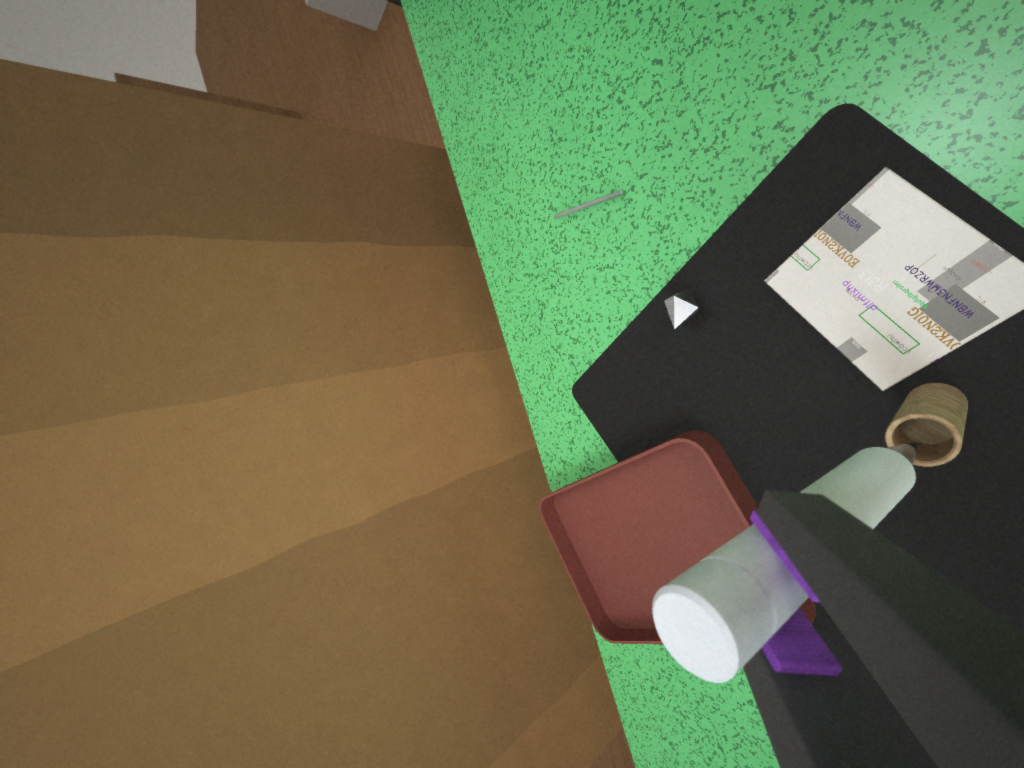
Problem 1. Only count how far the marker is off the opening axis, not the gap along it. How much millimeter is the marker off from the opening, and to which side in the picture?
2 mm to the left

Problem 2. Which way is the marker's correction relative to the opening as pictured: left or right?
Right

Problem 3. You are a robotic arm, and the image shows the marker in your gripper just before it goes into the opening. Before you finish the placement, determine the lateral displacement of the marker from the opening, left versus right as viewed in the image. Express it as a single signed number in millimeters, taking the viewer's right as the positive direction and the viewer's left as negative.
-2 mm

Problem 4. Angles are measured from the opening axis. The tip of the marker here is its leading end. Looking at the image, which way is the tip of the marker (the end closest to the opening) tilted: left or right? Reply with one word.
right

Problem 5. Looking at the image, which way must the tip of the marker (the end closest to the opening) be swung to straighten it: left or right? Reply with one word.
left

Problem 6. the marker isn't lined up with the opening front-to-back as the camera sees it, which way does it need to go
back, away from the camera

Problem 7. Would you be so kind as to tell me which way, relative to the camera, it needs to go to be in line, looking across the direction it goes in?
Away from the camera
